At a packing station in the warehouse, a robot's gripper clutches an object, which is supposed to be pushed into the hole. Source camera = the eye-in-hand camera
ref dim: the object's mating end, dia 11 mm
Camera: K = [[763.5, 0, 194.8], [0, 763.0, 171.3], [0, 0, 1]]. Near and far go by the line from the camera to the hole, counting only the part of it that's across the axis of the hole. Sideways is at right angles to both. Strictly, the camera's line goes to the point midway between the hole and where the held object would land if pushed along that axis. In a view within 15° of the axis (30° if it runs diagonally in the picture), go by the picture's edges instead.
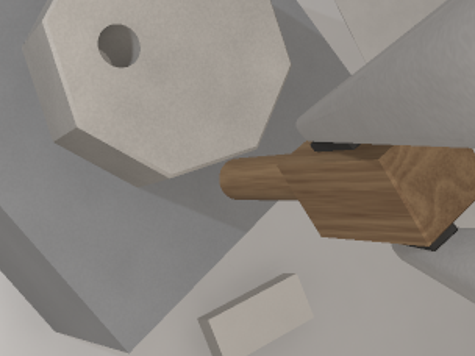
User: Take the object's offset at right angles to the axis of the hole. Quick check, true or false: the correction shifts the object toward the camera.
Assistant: True
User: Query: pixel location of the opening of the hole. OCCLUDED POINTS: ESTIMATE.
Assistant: x=119, y=45
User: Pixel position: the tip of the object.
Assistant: x=237, y=179
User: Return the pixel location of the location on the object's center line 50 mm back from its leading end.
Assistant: x=355, y=175
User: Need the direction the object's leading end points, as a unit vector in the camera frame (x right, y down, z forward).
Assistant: [-0.43, 0.03, 0.90]
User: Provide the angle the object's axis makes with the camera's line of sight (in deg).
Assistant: 28.9°
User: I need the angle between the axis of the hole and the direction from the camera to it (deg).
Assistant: 24.7°
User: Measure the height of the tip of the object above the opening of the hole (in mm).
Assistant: 11.9 mm
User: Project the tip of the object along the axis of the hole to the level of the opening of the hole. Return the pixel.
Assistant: x=218, y=183
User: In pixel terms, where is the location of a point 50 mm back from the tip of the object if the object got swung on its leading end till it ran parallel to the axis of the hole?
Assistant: x=349, y=152
